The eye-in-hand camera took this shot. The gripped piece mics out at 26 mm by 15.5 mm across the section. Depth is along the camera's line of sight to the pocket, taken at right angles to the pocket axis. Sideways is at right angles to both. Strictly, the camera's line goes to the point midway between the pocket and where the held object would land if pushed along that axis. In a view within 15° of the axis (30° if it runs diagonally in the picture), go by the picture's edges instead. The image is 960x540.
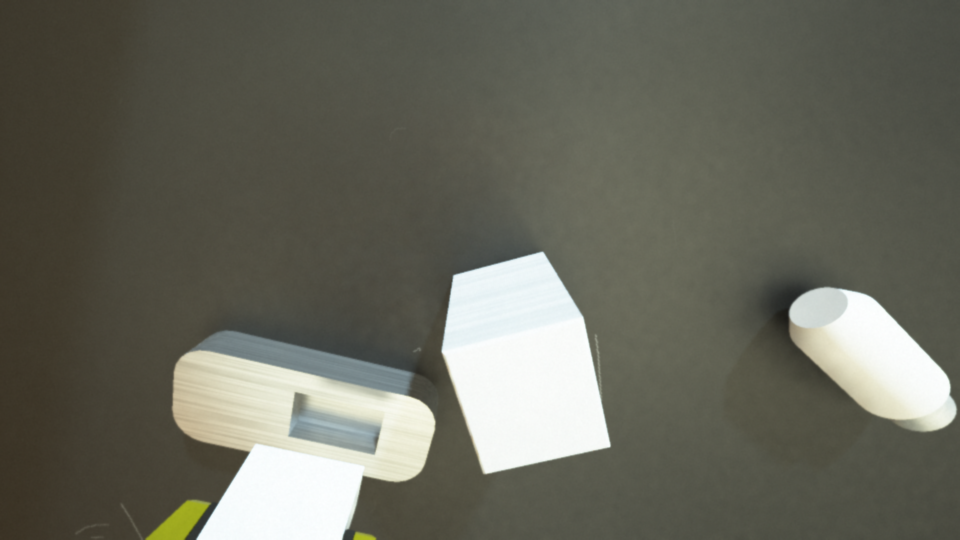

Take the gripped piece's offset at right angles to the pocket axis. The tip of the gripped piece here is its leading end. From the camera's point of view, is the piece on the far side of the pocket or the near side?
The near side
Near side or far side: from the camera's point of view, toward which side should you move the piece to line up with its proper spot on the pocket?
Far side
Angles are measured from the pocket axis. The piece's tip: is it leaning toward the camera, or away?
toward
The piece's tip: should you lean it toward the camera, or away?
away
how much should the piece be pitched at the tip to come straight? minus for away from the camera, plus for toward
-9°
